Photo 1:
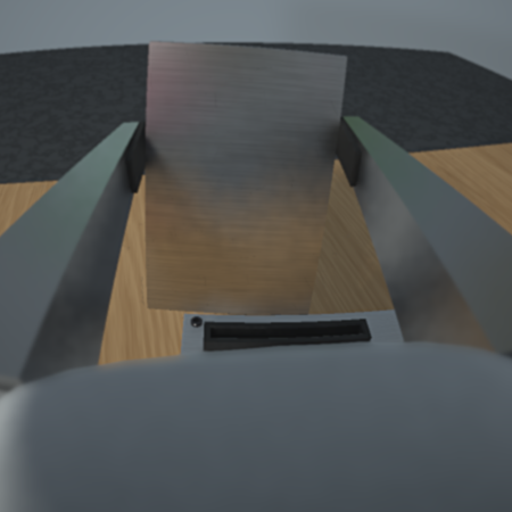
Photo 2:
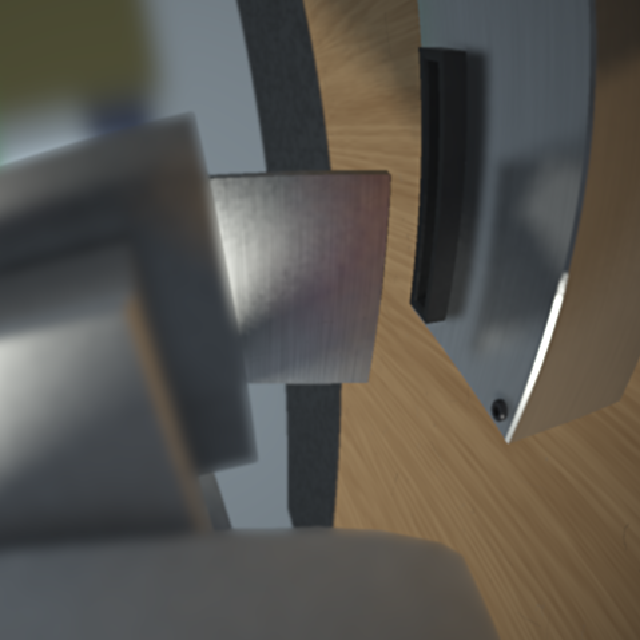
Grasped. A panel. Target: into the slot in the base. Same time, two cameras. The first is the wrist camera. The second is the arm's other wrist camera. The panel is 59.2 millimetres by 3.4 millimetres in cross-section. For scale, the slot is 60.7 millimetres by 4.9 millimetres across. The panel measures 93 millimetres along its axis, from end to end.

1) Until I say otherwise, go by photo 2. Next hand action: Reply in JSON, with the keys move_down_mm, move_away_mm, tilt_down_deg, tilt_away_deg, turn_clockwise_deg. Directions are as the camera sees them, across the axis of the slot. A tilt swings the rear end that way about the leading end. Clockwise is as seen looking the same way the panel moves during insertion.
{"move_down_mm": -20.6, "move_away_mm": -12.2, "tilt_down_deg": 7, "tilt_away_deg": -10, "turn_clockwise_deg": 0}
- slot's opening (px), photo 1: (289, 331)
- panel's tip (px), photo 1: (228, 311)
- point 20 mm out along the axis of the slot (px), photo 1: (296, 297)
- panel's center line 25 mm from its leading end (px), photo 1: (233, 253)
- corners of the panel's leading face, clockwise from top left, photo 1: (148, 303), (306, 309), (308, 315), (147, 308)
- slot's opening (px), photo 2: (429, 193)
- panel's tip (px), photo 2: (381, 287)
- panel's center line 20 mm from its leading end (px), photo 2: (303, 288)
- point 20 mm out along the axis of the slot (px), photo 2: (353, 201)
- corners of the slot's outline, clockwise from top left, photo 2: (424, 59), (436, 61), (422, 309), (414, 300)
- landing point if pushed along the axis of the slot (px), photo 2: (419, 281)
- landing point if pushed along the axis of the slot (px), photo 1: (227, 330)
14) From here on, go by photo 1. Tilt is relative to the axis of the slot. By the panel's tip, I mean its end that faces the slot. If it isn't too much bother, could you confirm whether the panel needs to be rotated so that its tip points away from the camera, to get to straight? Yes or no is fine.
Yes
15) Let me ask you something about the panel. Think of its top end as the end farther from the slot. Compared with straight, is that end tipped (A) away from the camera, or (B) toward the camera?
A
